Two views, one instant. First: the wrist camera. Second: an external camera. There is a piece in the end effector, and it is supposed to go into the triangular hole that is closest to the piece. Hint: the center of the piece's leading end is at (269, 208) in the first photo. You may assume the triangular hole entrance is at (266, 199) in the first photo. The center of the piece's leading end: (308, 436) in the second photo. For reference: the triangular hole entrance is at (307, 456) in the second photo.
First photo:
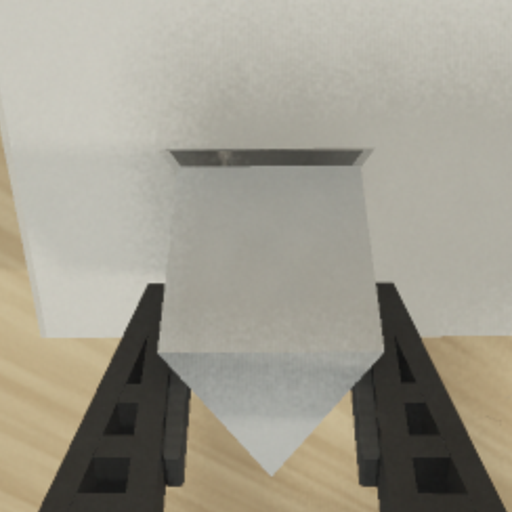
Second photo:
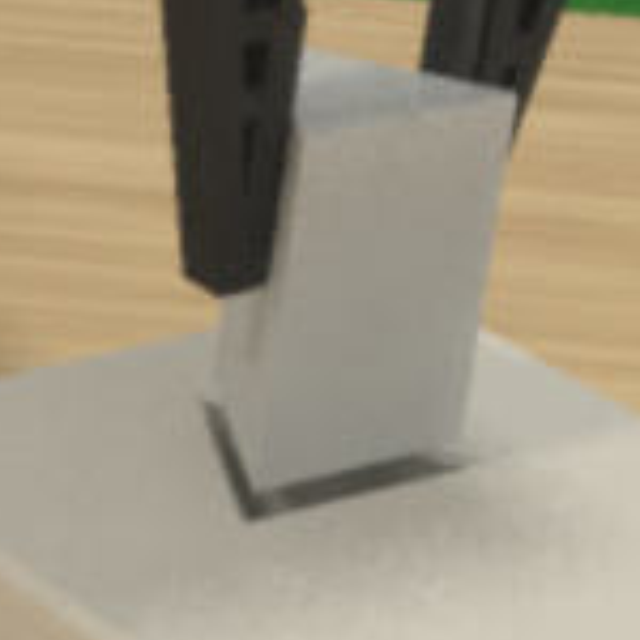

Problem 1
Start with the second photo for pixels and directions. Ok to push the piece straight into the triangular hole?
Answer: Yes. It's lined up and straight, so guide it straight in.
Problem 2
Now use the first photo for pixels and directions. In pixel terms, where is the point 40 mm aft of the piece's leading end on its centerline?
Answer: (270, 388)
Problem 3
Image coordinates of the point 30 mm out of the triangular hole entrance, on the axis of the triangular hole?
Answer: (267, 324)
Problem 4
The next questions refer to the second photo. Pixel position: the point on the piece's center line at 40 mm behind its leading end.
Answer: (357, 102)
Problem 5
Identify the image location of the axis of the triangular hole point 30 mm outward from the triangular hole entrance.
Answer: (344, 208)
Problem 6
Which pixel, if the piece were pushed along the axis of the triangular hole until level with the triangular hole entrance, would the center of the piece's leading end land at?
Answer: (305, 457)
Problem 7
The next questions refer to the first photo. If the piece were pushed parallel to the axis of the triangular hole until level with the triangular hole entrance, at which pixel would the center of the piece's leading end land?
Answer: (269, 198)
